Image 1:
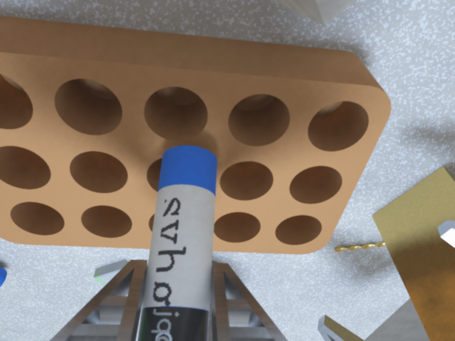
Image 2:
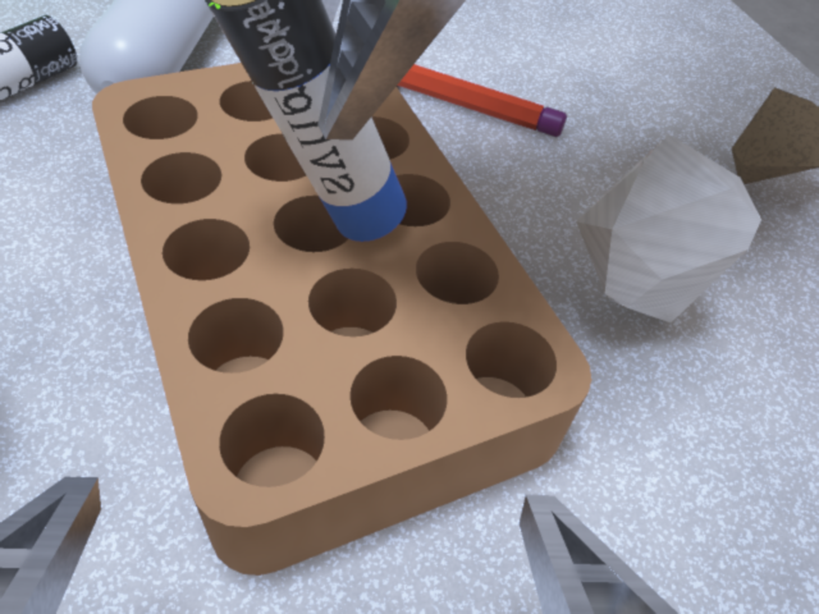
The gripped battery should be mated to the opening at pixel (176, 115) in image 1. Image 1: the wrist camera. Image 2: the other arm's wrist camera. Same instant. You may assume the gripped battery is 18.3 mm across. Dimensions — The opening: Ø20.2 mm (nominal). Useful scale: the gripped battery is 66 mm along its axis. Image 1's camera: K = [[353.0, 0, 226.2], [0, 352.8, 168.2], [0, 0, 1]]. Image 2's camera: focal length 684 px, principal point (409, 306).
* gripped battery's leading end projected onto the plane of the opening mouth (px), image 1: (190, 150)
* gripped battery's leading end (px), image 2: (371, 212)
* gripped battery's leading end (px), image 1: (190, 158)

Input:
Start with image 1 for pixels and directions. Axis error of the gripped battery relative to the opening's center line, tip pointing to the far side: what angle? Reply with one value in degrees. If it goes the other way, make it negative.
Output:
-21

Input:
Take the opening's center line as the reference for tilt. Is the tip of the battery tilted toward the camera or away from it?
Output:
toward
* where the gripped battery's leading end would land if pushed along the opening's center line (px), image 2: (370, 225)
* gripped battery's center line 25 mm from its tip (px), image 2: (335, 140)
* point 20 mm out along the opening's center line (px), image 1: (171, 154)
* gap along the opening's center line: 4 mm
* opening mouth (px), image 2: (412, 199)
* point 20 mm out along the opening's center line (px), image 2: (419, 137)

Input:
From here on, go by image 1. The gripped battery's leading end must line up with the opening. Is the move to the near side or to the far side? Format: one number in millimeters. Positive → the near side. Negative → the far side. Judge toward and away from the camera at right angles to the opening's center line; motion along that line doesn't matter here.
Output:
14

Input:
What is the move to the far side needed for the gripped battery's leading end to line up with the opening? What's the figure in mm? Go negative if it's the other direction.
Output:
-14
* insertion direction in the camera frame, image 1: [-0.04, -0.65, 0.76]
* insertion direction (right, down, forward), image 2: [-0.08, 0.62, 0.78]
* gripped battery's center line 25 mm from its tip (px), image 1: (183, 230)

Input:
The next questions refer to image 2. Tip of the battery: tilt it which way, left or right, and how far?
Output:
20° to the left

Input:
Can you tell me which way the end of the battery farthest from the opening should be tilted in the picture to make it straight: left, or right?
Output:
Right
